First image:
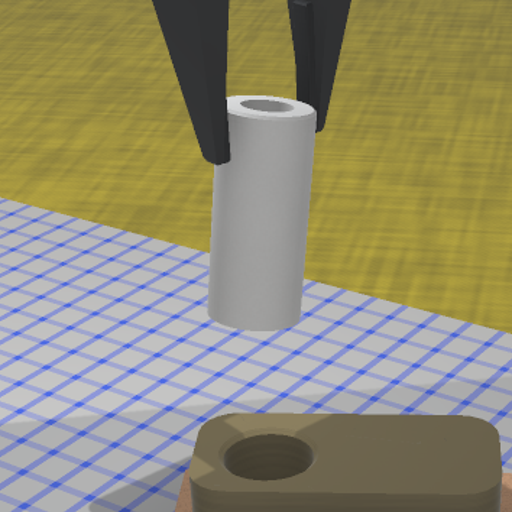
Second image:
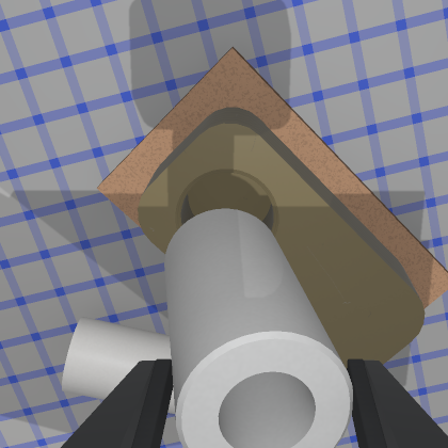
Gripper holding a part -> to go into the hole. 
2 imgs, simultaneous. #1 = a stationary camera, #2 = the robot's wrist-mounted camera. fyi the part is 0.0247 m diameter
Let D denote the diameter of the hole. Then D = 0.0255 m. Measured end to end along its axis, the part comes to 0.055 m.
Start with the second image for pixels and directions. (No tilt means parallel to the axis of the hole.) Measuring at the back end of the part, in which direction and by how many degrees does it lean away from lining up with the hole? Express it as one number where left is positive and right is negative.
-9°

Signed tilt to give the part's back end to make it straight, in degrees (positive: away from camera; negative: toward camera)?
+2°

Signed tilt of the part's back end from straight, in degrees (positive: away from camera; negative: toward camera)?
-2°

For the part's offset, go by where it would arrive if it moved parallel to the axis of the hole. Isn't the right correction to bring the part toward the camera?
No

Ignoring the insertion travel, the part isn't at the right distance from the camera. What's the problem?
It's too close to the camera.

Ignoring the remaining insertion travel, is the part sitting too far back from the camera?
No.
